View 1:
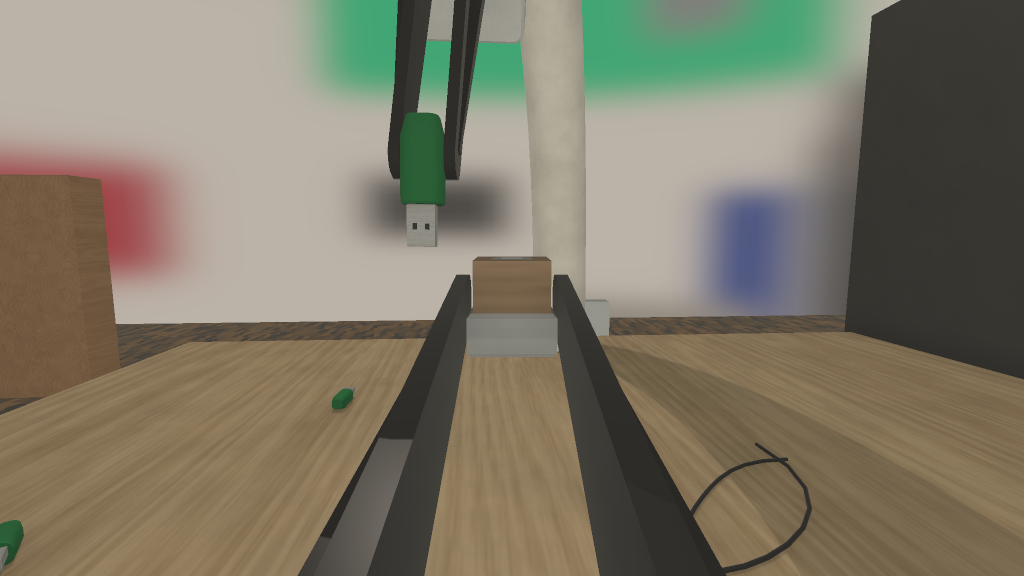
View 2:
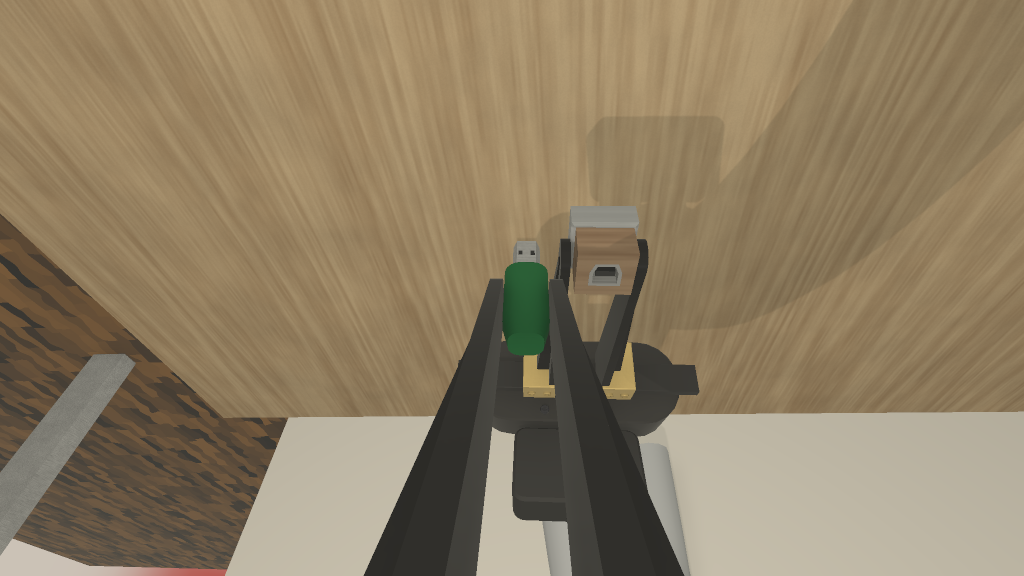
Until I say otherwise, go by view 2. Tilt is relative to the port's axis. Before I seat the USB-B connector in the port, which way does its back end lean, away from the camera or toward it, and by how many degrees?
Toward the camera, by 2 degrees.
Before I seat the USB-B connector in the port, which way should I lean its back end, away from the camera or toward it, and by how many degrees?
Away from the camera, by 2 degrees.
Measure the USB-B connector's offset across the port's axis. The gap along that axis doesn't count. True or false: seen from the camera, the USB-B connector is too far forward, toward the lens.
True
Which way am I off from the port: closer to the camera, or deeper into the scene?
Closer to the camera.
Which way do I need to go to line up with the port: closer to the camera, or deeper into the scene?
Deeper into the scene.
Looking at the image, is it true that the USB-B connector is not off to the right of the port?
Yes
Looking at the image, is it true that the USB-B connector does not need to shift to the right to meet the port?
No
